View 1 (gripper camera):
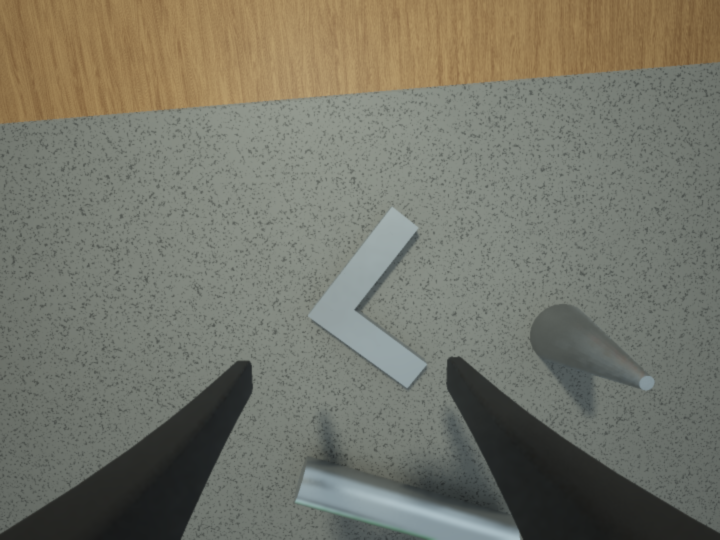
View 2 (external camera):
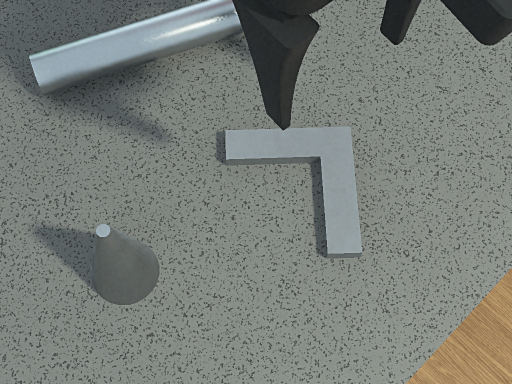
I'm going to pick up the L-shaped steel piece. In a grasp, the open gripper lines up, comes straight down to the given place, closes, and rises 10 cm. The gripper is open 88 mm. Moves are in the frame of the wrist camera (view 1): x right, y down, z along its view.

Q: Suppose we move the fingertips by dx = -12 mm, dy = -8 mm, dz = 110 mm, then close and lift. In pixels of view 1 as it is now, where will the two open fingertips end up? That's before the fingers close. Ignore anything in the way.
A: (279, 322) and (396, 321)

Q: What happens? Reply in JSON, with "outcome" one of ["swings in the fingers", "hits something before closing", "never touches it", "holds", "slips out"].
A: {"outcome": "holds"}

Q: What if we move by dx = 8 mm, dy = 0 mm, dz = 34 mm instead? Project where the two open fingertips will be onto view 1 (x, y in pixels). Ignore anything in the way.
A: (285, 357) and (446, 354)

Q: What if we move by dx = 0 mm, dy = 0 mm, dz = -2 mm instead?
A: (251, 377) and (447, 373)

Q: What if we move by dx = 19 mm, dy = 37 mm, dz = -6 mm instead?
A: (290, 465) and (492, 460)

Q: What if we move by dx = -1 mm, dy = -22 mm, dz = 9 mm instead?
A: (256, 324) and (440, 322)

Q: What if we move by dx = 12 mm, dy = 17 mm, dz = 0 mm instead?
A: (279, 413) and (472, 408)

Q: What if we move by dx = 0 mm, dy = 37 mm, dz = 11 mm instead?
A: (259, 445) and (441, 441)

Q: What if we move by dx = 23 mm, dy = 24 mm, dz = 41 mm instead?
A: (314, 397) and (468, 394)

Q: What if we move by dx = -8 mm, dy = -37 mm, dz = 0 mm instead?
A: (233, 293) and (428, 290)
